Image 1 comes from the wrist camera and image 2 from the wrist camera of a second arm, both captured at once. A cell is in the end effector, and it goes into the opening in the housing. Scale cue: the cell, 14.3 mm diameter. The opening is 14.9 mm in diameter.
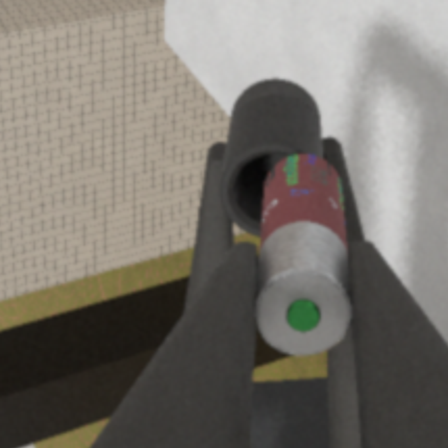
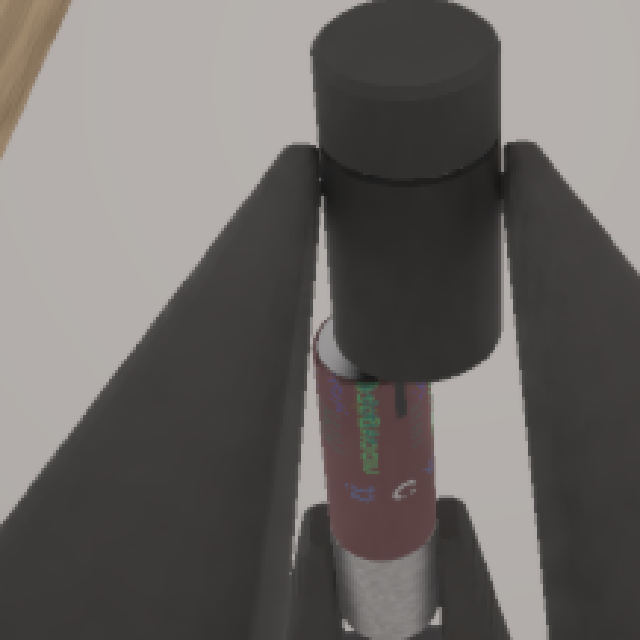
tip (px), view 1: [303, 189]
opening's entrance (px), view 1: [272, 192]
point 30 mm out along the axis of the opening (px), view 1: [268, 264]
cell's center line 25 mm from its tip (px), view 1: [303, 243]
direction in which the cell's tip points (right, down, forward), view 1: [0.00, -0.37, 0.93]
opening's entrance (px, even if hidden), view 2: [418, 326]
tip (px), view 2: [369, 341]
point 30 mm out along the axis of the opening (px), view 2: [426, 501]
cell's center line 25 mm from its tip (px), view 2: [380, 479]
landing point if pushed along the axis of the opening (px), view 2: [368, 316]
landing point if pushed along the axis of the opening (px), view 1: [303, 180]
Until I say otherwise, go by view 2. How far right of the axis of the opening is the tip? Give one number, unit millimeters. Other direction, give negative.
-6
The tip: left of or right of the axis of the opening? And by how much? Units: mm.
6 mm left
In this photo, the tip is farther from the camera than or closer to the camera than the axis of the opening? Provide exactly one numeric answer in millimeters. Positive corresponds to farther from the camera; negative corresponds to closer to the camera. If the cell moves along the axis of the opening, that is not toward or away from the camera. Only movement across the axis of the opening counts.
2
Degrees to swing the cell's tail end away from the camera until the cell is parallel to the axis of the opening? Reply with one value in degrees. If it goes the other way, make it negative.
-3
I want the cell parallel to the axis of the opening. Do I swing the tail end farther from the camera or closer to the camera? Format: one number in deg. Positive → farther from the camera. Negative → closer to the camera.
-3
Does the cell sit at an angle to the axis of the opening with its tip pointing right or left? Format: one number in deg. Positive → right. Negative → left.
0
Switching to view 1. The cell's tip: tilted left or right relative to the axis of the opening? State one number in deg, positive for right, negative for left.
0
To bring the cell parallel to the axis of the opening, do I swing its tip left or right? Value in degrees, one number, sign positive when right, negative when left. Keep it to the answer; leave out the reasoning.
0
